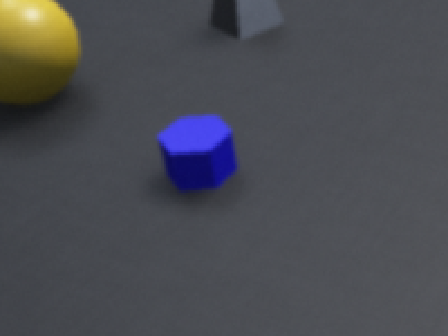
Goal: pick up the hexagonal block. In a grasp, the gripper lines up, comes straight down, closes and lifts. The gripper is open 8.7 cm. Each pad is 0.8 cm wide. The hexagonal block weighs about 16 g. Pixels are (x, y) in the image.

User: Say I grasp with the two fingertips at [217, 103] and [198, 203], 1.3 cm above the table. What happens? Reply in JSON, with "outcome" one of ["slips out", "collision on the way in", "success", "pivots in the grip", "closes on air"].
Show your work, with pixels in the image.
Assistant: Way in: clear.
The fingers overlap it by 0.9 cm from their tips.
Width at the pads: 3.0 cm
Once gripped, the pads press on it head-on.
Weight: about 16 g
Center of mass: [198, 153], 0.6 cm horizontally from the middle of where it's gripped
The pads can hold that.
Answer: {"outcome": "success"}
